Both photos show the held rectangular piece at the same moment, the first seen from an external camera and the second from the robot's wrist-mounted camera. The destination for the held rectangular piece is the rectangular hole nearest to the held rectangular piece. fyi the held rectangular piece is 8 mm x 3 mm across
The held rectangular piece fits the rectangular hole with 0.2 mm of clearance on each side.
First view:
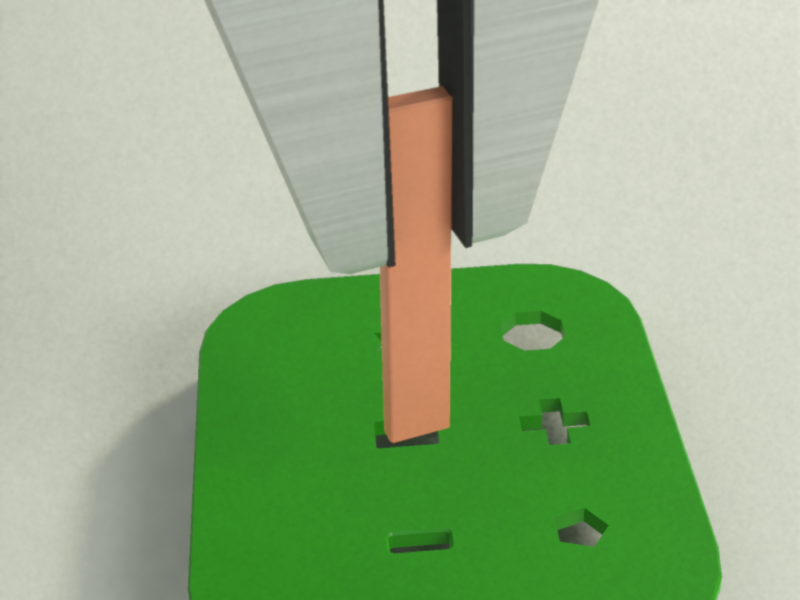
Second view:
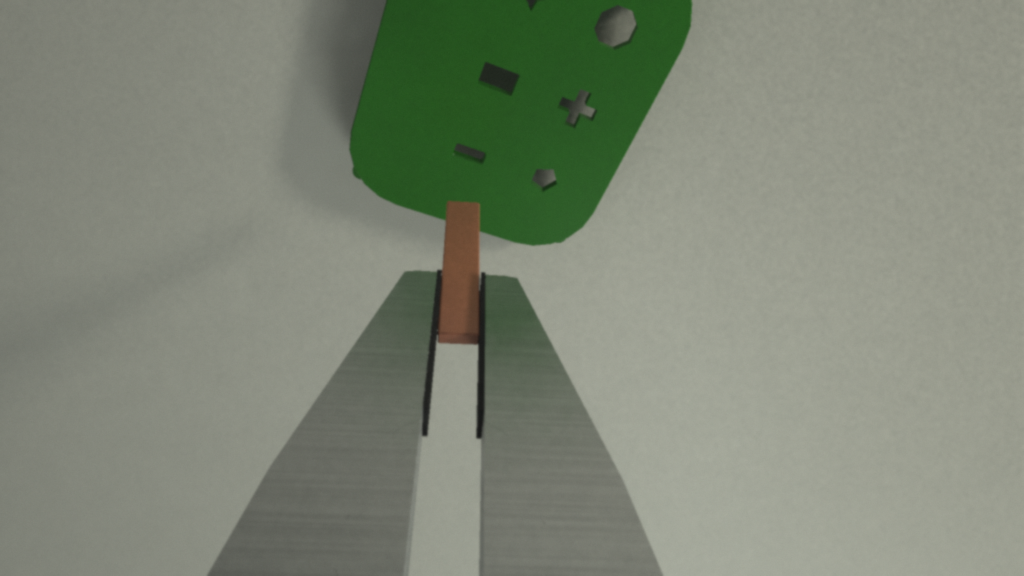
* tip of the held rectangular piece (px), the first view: [416, 429]
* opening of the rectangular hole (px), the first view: [419, 540]
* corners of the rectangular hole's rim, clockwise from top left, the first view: [388, 534], [449, 529], [451, 547], [389, 552]
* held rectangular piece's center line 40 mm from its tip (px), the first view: [414, 160]
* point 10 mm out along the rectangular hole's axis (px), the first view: [417, 487]
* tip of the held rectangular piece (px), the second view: [463, 206]
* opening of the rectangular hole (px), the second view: [469, 153]
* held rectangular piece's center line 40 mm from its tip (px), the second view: [459, 312]
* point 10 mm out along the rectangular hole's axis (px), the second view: [468, 170]
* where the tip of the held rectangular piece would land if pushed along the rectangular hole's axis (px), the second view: [465, 163]
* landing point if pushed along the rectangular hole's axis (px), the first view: [421, 557]

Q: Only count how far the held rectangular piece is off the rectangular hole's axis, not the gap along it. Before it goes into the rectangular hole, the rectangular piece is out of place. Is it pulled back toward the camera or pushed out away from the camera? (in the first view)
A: Pulled back

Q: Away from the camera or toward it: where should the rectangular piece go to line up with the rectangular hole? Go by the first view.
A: Away from it

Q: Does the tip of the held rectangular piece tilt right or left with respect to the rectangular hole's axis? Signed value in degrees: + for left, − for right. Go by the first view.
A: +1

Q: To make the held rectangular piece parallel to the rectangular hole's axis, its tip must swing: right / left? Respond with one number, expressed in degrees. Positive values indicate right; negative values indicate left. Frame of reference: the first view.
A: +1

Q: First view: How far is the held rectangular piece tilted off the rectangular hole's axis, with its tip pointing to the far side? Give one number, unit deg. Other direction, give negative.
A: +1

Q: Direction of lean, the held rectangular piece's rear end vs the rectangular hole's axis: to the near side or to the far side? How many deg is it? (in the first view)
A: near side, 1°

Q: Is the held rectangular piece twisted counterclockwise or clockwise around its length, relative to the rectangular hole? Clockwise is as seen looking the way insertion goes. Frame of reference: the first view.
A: counterclockwise
